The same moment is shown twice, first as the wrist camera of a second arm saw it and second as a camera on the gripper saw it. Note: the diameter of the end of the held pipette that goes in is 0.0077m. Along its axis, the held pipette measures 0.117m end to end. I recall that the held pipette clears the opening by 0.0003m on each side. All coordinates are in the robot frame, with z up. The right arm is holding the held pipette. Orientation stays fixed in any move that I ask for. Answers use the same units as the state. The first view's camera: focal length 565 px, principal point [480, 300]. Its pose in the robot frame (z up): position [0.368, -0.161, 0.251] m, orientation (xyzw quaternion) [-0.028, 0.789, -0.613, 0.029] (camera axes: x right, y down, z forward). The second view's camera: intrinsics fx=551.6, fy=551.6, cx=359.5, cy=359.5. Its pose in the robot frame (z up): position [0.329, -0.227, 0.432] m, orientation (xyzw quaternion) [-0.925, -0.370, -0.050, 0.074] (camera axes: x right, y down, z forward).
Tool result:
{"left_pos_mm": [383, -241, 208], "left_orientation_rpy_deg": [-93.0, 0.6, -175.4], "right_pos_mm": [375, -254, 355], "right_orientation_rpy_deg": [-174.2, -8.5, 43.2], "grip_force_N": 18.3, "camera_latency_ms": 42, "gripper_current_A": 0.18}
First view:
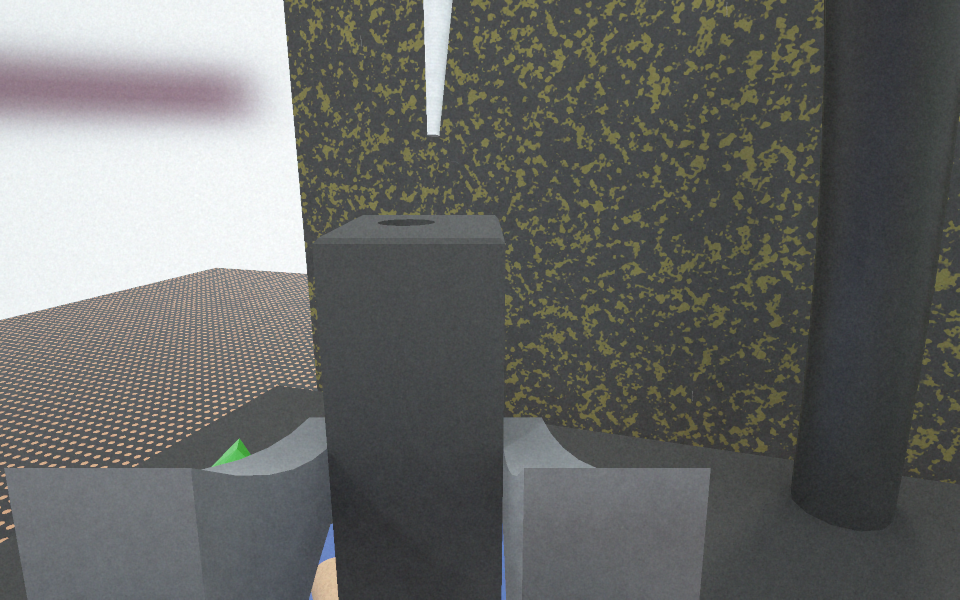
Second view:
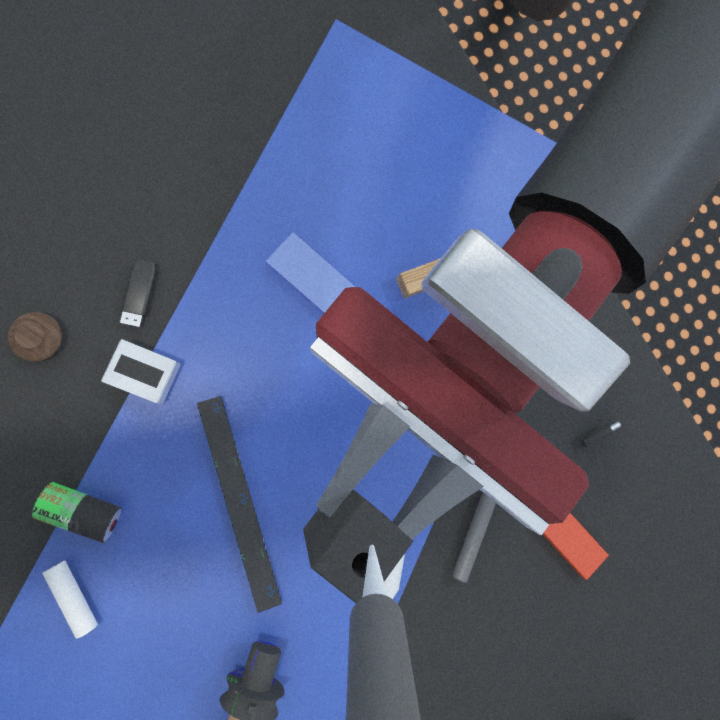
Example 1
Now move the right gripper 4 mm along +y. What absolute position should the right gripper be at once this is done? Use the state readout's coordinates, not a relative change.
[375, -250, 355]
